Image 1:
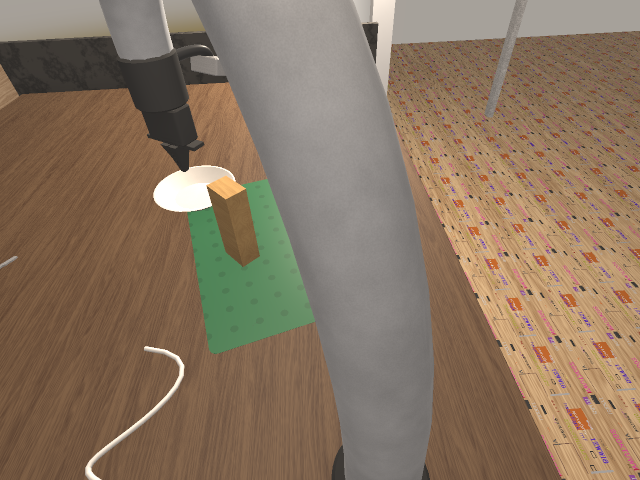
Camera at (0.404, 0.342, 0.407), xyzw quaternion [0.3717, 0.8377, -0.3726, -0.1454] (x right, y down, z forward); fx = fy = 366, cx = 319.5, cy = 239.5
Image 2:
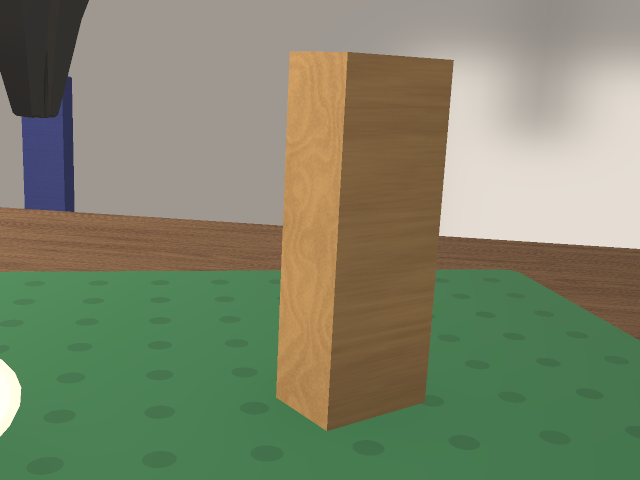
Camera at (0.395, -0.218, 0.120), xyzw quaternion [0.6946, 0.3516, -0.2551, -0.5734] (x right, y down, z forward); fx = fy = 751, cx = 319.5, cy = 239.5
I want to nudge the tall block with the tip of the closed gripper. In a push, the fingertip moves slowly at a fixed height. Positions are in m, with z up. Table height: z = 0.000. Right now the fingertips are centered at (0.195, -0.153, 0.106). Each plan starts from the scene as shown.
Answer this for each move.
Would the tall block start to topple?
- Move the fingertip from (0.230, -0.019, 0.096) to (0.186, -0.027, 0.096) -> Yes.
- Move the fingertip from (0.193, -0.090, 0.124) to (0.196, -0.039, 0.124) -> Yes.
